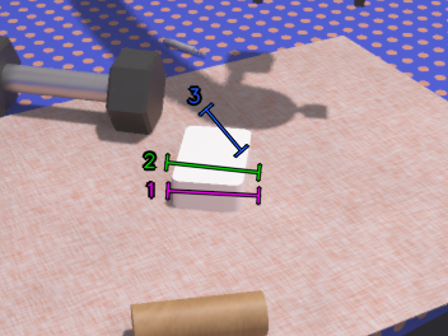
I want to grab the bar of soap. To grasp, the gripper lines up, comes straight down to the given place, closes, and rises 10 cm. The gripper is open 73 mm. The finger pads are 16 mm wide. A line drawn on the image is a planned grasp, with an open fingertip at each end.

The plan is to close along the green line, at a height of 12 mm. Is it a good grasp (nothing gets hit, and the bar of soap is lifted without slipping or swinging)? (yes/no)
yes
